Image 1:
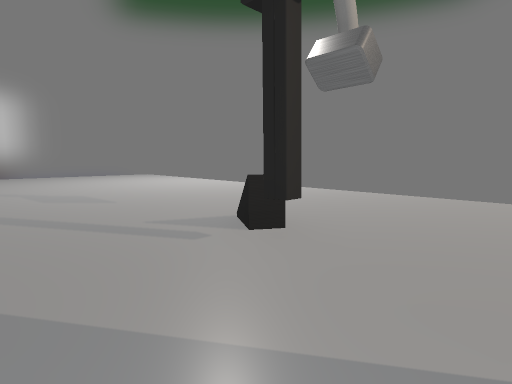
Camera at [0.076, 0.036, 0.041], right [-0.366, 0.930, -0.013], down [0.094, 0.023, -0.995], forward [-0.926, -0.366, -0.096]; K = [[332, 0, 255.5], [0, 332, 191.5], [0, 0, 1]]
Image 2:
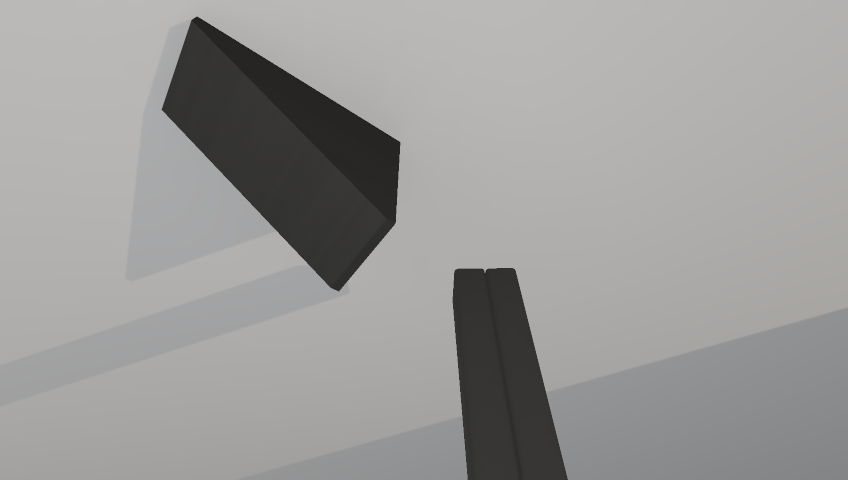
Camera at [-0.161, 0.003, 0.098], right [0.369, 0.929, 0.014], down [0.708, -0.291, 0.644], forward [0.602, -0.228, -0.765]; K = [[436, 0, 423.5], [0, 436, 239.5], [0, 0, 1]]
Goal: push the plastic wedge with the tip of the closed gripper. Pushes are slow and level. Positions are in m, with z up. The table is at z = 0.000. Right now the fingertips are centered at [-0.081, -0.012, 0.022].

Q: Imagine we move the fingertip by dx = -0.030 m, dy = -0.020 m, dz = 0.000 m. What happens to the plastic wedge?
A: It slides along with almost no turn.
